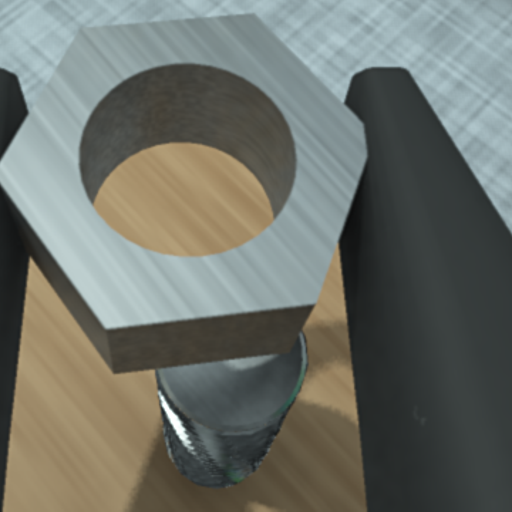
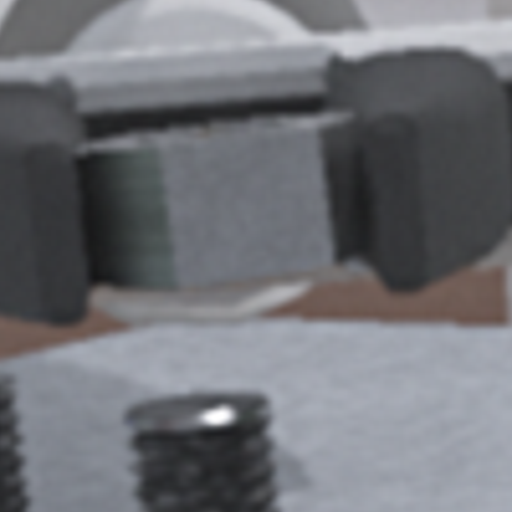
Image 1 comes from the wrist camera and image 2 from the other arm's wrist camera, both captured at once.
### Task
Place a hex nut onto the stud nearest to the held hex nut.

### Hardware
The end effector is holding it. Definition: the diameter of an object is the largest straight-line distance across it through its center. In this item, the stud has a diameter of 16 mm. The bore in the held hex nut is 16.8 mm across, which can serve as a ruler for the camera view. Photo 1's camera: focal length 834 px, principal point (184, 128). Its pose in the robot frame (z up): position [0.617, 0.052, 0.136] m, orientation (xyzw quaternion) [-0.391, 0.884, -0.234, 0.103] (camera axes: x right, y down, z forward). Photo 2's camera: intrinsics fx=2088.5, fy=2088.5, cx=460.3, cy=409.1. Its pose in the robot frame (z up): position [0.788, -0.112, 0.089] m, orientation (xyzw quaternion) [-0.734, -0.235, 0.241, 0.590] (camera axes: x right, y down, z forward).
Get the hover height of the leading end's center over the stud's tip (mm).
14.5

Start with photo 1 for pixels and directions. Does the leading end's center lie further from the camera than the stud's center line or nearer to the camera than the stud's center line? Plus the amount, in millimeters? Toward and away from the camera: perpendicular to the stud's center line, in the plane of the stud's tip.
7.4 mm further

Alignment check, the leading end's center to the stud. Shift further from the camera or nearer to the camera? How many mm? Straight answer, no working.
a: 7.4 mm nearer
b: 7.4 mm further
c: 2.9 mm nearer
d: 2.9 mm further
a

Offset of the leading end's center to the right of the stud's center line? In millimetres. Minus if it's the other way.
-5.6

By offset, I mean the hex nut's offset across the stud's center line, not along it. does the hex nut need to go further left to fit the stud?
no

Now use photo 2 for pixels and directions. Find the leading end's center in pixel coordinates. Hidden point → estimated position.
(234, 269)

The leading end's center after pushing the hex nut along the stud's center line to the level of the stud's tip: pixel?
(248, 412)

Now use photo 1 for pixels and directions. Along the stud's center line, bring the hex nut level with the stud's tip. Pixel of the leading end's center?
(182, 277)

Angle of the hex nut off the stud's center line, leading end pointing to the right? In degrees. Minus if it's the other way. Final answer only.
-2

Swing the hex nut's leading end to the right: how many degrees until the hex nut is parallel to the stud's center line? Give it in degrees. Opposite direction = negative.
2

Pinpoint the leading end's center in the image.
(182, 223)

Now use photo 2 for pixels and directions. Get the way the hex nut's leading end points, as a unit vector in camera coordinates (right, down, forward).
[0.11, 0.98, 0.19]

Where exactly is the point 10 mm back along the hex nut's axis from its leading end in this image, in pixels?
(221, 168)

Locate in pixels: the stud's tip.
(197, 403)

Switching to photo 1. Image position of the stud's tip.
(231, 351)

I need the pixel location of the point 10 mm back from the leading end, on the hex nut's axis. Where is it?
(186, 174)

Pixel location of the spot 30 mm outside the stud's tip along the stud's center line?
(252, 239)

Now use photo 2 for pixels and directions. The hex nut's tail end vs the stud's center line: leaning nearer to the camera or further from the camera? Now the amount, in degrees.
0 deg
